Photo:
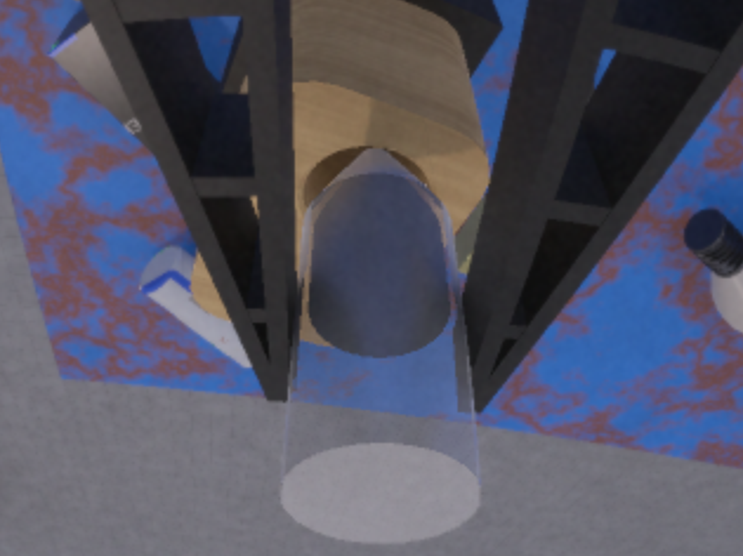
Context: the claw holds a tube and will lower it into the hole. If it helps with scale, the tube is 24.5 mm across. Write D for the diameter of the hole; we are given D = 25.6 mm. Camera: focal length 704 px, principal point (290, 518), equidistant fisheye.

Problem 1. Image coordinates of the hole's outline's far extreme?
(367, 245)

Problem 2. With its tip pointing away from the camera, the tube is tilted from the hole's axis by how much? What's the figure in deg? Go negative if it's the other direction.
3

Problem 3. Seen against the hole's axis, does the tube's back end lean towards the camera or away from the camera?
towards

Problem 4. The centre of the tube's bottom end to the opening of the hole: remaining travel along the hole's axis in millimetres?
2.1 mm

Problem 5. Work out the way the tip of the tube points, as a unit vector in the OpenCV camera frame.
[0.07, -0.89, 0.46]

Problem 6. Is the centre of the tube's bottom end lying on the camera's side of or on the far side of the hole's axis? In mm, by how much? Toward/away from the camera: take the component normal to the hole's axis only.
camera's side, 11.4 mm

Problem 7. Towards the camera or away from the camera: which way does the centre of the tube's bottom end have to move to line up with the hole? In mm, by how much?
away, 11.4 mm

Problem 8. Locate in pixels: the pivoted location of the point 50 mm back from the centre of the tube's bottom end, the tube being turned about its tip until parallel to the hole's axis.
(376, 375)

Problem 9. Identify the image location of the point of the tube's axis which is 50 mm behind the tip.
(380, 361)

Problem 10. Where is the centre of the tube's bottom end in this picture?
(374, 161)

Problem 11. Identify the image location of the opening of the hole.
(367, 200)

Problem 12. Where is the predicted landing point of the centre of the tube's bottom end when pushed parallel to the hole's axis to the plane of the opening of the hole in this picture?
(374, 154)

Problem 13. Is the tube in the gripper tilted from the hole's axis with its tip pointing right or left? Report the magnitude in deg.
0 degrees
